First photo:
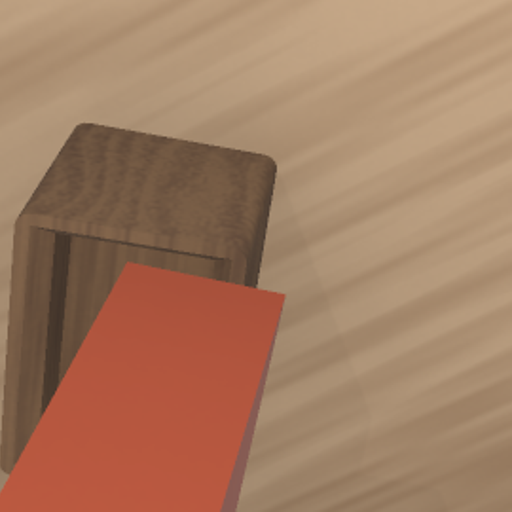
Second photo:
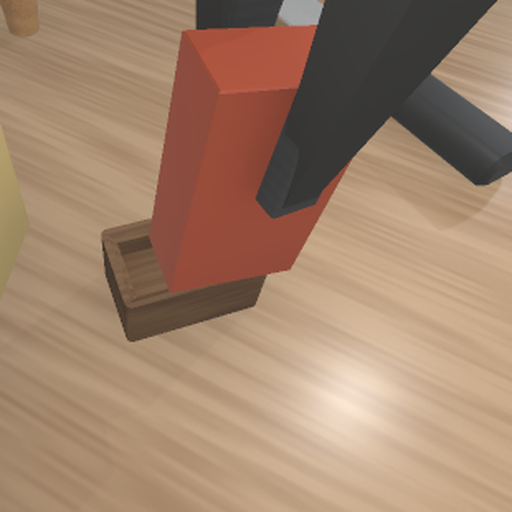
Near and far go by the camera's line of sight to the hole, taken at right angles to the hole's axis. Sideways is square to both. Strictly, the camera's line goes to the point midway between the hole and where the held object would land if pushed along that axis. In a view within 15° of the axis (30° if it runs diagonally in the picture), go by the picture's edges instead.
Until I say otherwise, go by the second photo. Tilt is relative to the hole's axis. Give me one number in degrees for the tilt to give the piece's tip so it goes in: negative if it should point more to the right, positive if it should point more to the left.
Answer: -4.4°
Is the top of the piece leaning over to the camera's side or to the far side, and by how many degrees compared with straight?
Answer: To the far side, 3.5 degrees.
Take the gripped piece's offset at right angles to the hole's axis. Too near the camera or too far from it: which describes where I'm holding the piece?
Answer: Too near the camera.
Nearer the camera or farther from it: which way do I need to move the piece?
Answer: Farther from it.
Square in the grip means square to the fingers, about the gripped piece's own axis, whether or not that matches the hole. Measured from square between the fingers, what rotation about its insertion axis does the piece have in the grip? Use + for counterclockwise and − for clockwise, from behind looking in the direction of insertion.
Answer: -10.9°
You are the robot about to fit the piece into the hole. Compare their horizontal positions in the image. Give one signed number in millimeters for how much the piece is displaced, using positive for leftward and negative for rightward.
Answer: -8 mm
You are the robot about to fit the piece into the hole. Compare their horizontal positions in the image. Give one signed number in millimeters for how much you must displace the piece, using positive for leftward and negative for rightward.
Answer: +8 mm
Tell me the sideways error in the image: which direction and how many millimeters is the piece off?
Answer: Right, 8 mm
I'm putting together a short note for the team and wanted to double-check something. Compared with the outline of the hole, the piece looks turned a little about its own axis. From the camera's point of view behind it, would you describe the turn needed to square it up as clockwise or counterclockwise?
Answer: Counterclockwise
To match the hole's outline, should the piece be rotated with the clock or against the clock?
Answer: against
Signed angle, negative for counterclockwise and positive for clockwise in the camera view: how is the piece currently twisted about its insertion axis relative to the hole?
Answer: 1.9°
